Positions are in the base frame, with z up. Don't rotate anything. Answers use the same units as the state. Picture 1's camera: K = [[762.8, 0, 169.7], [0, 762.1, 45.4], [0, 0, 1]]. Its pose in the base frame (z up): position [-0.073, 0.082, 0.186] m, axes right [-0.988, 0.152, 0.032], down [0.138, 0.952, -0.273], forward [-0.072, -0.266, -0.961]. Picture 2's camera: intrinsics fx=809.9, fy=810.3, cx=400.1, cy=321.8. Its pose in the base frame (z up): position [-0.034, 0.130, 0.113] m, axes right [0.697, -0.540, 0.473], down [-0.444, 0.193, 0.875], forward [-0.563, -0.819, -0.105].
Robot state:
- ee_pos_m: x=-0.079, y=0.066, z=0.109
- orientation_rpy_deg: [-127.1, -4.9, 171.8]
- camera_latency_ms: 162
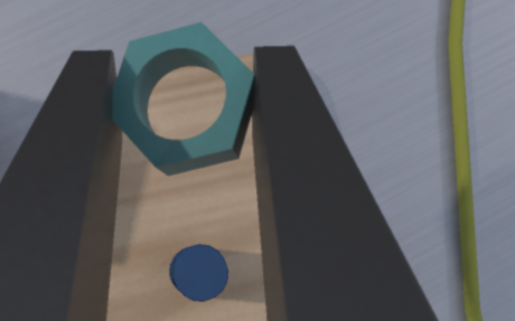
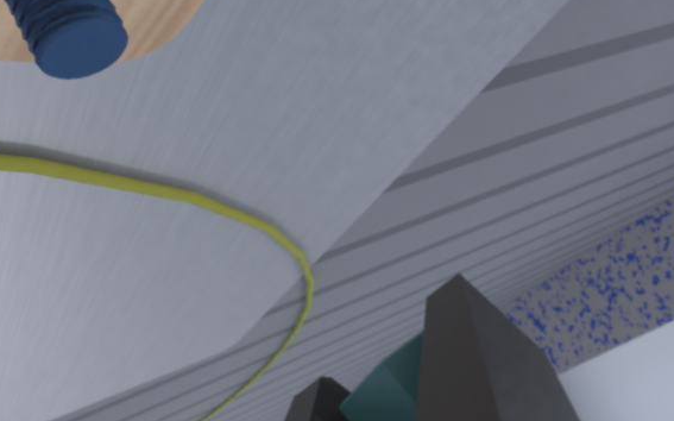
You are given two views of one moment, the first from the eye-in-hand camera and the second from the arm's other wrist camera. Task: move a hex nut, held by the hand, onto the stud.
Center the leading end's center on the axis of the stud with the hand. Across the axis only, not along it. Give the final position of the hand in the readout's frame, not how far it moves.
x=-0.080, y=0.083, z=0.109
